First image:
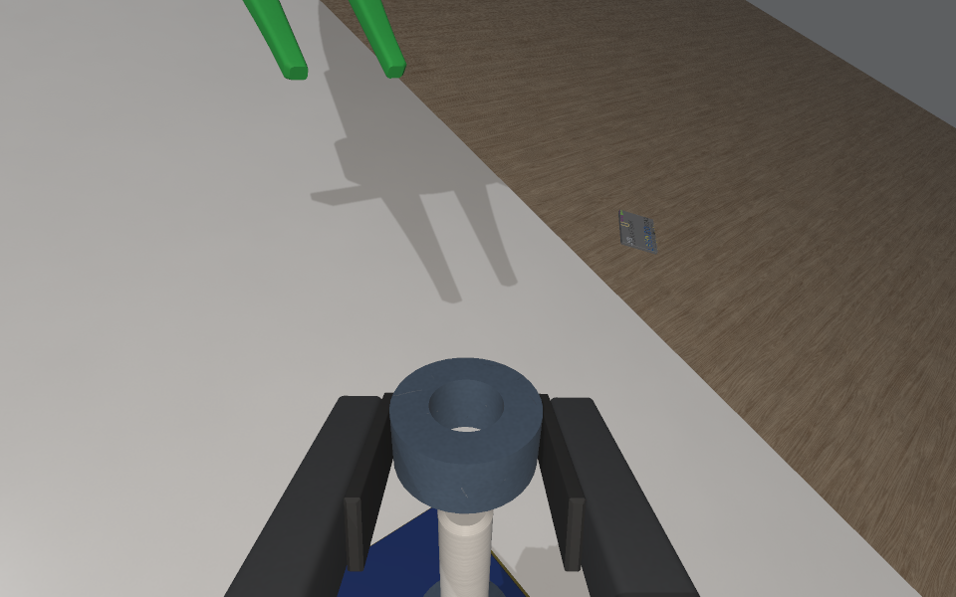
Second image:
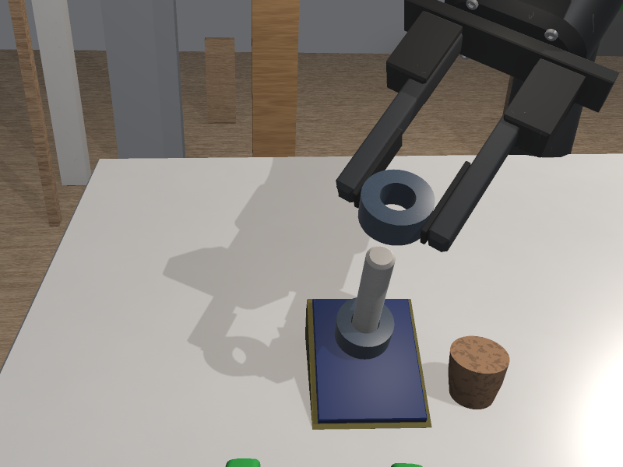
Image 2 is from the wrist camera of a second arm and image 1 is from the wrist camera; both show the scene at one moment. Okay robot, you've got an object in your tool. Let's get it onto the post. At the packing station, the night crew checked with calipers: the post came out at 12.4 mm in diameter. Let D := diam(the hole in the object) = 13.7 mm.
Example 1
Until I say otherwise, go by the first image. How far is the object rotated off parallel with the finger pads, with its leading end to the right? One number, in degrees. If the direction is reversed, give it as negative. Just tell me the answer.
0
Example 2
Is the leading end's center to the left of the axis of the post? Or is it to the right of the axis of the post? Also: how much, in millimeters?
Left, 0.1 mm
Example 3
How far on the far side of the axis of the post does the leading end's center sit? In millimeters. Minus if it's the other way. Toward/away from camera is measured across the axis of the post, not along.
-3.2
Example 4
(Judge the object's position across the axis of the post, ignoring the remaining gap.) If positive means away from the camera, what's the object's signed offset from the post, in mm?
-3.2 mm
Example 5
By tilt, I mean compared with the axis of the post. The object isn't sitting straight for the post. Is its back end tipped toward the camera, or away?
Away
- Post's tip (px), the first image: (465, 506)
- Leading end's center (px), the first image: (465, 452)
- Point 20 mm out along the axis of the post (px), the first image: (466, 444)
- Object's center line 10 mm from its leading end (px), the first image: (466, 414)
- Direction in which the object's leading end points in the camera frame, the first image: [-0.03, 0.86, 0.51]
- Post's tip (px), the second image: (381, 255)
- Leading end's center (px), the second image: (393, 217)
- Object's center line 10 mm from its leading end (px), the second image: (396, 200)
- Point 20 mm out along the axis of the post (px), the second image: (388, 224)
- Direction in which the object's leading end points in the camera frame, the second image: [-0.03, 0.61, 0.79]
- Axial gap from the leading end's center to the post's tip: 21.3 mm
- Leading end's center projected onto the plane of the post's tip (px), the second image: (385, 250)
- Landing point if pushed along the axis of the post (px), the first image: (464, 519)
